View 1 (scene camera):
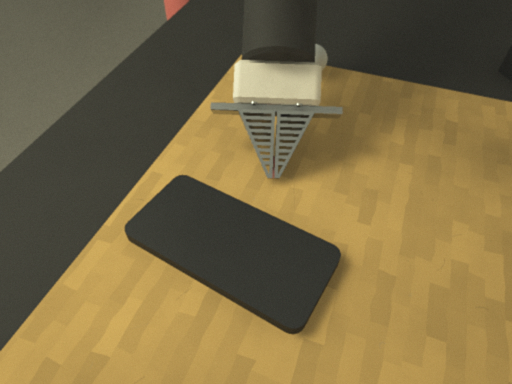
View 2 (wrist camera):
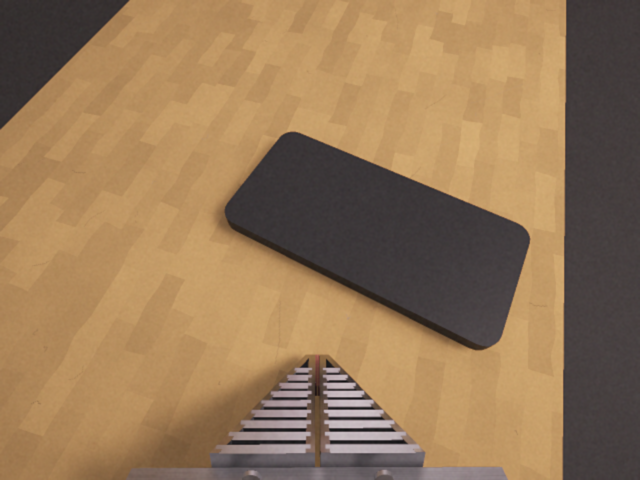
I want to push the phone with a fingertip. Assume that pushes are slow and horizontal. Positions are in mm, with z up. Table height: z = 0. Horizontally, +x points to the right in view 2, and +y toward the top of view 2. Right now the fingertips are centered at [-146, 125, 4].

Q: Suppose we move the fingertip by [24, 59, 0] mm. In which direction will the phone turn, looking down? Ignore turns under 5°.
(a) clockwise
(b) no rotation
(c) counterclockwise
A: b

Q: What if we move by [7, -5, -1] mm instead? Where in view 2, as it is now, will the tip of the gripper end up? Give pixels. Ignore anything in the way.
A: [333, 372]
